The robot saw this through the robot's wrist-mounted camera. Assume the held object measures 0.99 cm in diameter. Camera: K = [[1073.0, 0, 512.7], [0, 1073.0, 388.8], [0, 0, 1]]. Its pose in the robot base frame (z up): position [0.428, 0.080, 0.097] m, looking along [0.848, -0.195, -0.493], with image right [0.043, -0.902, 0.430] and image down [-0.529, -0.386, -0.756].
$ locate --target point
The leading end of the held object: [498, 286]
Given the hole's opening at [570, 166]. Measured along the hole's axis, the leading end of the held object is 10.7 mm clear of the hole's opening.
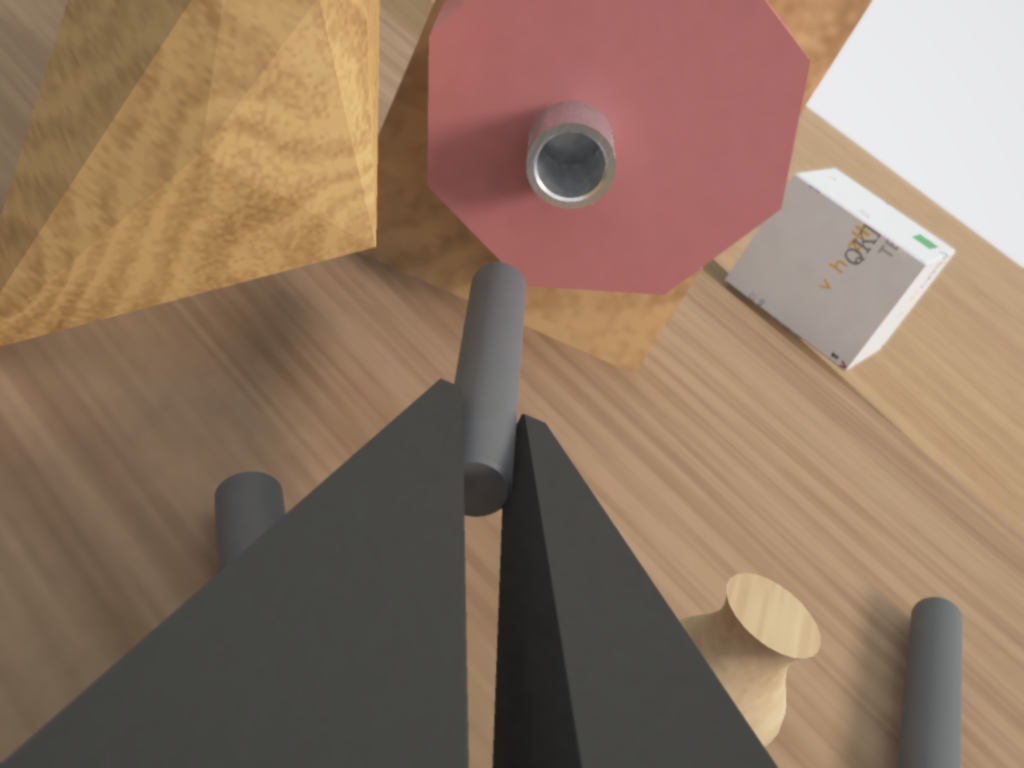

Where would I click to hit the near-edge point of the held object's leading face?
[499, 263]
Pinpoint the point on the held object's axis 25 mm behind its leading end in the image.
[490, 356]
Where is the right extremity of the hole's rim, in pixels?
[605, 168]
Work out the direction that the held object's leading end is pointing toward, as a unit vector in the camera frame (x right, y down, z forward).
[0.04, -0.53, 0.85]
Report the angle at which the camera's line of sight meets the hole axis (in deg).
20.2
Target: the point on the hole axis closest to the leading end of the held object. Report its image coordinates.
[571, 189]
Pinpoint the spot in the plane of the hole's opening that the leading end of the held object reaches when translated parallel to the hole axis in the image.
[501, 260]
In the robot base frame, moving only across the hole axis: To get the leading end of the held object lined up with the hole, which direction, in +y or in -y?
-y
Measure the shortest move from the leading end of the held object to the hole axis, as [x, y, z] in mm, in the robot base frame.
[0.0, -3.2, 21.9]
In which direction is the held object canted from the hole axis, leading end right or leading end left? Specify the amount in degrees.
0.0 deg
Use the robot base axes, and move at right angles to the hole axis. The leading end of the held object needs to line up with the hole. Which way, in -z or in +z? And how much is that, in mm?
21.9 mm +z
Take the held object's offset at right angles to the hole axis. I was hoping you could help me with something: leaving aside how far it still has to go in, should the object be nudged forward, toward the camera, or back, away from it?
forward
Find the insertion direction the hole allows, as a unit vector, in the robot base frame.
[1.00, 0.00, 0.00]
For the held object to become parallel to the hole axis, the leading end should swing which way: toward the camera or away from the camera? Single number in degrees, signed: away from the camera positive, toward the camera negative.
0.0
